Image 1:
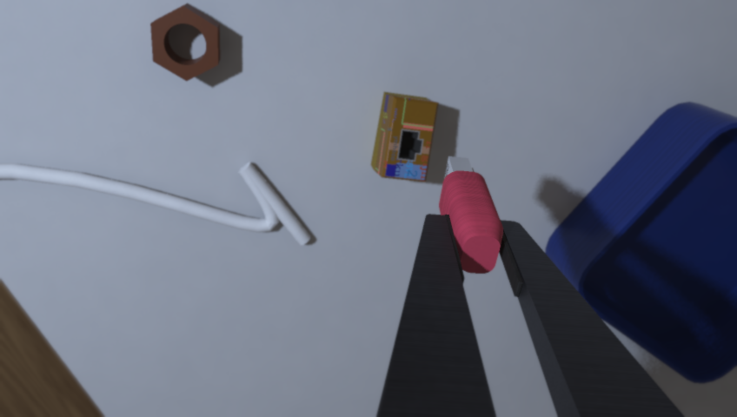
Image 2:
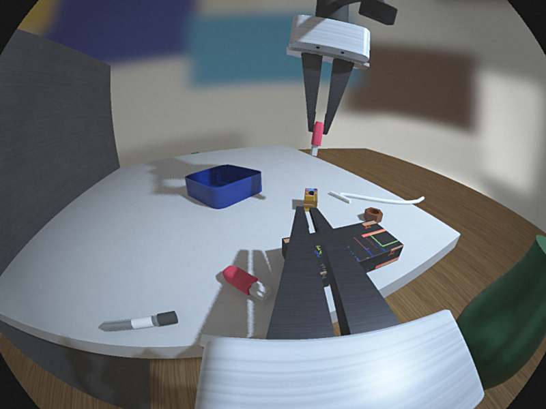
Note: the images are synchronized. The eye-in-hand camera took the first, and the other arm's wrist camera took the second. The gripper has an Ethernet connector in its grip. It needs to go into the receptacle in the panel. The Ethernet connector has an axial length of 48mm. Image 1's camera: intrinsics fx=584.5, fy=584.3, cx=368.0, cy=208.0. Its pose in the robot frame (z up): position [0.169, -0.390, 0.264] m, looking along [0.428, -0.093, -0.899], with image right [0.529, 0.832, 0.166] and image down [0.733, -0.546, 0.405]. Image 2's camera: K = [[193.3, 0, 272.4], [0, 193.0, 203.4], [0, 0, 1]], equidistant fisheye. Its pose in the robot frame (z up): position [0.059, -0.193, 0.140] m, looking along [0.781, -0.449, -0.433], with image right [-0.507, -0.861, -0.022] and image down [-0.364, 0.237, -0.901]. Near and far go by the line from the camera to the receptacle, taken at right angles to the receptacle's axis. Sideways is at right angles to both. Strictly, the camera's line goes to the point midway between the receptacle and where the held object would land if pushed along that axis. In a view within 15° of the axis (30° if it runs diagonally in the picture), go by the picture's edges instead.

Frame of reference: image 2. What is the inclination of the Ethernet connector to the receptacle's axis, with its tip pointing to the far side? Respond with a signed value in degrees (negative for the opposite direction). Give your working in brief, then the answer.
If it were straight, the Ethernet connector would be seen about 69° from end-on
It's seen about 87° from end-on
Its rear end leans 87 - 69 = 18° to the far side, so its tip points to the near side
Answer: -18
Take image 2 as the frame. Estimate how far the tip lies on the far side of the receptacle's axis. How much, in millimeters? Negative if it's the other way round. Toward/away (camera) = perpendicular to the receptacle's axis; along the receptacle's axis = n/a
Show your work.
Image 2: tip at (313, 155), receptacle at (311, 193)
Image 1: tip at (455, 172), receptacle at (408, 145)
Let g be the gap along the axis, d the offset away from image 2's camera, and s the offset to the right in image 2
s ≈ 0.3 mm
In image 2 it looks 53.4 mm out along the axis: 0.85 g + 0.53 d = 53.4
In image 1 it looks 0.2 mm across the axis (down is positive): 0.93 d + 0.36 s = 0.2
Solving: g = 62.8 mm, d = 0.1 mm
Answer: 0.1
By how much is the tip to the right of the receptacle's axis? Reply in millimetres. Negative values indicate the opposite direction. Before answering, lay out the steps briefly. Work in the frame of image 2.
Tip at (313, 155), receptacle at (311, 193)
Gap along the axis ≈ 62.8 mm
Pushed straight in, it lands at (311, 193)
Its miss has a component of 0.2 px right
Scale that way ≈ 0.63 px/mm
Offset = 0.2 / 0.63 = 0.3 mm
Answer: 0.3
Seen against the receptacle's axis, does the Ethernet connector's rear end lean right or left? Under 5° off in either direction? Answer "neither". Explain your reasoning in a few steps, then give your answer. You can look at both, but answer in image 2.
Tip at (313, 155)
30 mm back along its center line: (317, 134)
If it were straight, that would be at (314, 135)
The difference has a component of 2.9 px right
At about 0.72 px/mm, that's 2.9 / 0.72 = 4.0 mm
Its rear end leans asin(4.0 / 30) = 8° that way, so its tip points left
Answer: Right
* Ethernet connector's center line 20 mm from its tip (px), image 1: (464, 201)
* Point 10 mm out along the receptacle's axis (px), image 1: (414, 148)
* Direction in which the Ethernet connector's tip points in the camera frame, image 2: [-0.14, 0.93, 0.33]
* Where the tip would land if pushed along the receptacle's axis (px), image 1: (407, 145)
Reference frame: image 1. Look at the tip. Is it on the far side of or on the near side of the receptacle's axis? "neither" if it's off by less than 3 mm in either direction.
neither
